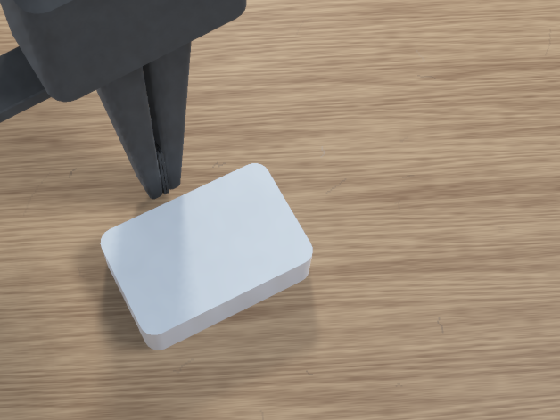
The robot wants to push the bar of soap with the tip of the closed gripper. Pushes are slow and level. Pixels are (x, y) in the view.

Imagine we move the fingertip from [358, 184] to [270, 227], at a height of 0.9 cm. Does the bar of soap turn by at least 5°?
No.

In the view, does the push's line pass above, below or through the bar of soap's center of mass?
Through it

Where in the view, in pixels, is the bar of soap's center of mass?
[207, 255]
